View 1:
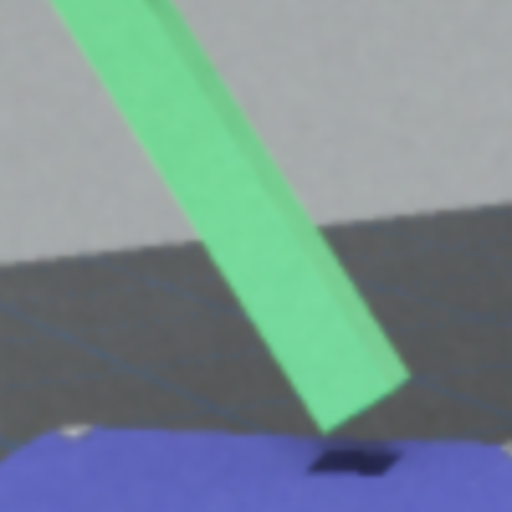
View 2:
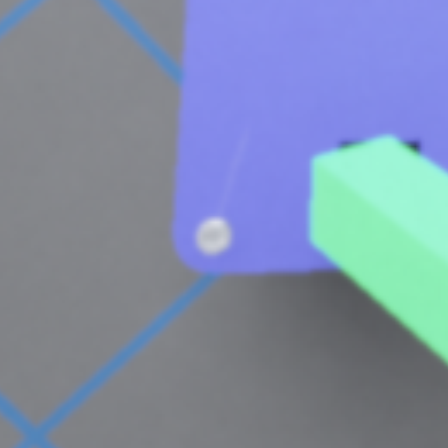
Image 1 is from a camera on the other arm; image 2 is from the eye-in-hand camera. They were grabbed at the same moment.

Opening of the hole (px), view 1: [354, 462]
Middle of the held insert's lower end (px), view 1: [368, 406]
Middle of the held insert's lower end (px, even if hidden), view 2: [350, 186]
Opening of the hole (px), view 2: [377, 181]
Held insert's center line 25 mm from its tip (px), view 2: [444, 259]
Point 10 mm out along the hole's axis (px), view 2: [371, 209]
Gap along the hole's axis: 8.9 mm
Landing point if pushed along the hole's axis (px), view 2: [356, 162]
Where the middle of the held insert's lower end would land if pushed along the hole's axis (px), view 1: [370, 469]

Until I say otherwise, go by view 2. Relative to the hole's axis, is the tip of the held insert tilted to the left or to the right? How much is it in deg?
Left, 32 deg

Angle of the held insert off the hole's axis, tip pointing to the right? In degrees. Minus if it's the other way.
-32

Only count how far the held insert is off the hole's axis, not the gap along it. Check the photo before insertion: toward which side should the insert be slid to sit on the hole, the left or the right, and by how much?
The right, 3.6 mm

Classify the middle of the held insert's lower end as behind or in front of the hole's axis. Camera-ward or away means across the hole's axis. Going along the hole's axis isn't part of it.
In front
